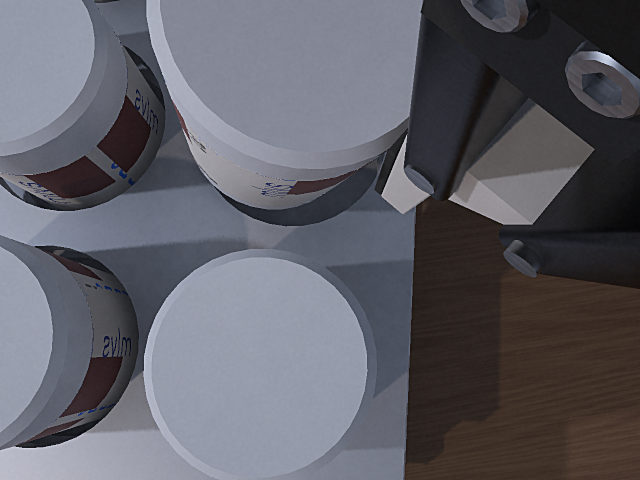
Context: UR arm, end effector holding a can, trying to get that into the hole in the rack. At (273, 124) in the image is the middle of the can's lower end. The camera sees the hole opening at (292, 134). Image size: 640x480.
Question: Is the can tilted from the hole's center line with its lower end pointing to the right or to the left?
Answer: left

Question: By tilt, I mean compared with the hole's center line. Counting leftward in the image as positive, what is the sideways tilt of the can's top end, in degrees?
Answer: -7°

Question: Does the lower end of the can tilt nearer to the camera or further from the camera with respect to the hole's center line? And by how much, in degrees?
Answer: further, 10°

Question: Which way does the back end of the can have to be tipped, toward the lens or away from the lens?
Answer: Away from the lens

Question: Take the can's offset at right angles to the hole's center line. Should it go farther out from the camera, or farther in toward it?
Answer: Farther in toward the camera, 1.7 mm.

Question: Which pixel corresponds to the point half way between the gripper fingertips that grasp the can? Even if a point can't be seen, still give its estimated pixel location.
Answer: (298, 70)

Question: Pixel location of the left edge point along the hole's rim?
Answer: (199, 149)

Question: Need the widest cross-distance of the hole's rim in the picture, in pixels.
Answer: 187 px

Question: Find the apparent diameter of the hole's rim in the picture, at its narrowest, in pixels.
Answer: 178 px

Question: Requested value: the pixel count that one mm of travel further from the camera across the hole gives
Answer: 3.6

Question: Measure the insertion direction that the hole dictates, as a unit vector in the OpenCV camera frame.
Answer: [0.00, 0.18, 0.98]

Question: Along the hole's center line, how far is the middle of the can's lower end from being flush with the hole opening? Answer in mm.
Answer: 4.7 mm

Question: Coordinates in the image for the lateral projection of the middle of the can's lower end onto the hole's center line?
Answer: (291, 128)

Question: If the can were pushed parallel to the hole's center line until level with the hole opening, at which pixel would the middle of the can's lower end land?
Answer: (274, 131)

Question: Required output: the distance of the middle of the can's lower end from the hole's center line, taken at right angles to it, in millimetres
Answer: 4.9 mm
